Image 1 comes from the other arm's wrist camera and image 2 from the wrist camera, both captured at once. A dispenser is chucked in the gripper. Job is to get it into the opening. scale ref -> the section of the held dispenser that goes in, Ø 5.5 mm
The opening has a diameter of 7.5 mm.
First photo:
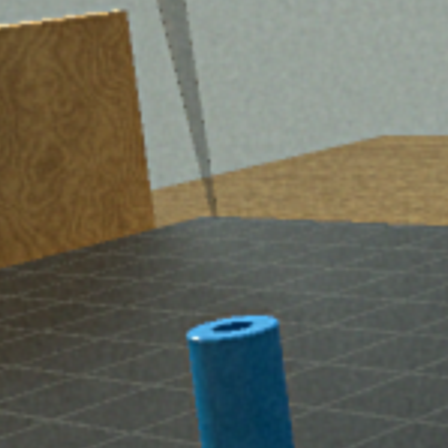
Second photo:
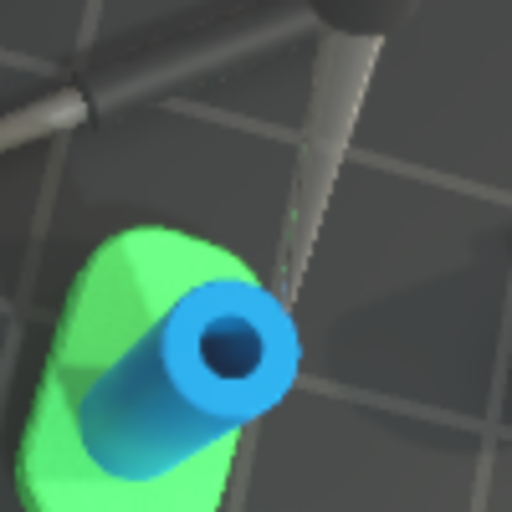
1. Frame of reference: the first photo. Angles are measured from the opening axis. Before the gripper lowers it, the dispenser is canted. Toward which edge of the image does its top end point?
Left
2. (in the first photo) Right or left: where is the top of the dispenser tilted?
left
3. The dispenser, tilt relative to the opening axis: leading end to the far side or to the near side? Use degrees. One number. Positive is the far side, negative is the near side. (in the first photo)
+18
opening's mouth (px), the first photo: [232, 326]
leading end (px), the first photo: [215, 216]
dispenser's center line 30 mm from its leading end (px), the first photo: [183, 60]
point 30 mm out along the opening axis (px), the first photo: [211, 158]
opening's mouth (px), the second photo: [231, 347]
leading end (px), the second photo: [284, 309]
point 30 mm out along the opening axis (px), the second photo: [306, 288]
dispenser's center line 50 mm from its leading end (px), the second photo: [356, 14]
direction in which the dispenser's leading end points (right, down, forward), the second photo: [-0.17, 0.44, 0.88]
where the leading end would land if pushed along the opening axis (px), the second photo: [237, 346]
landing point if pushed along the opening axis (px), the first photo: [229, 326]
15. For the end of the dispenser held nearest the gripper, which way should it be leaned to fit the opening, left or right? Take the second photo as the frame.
right
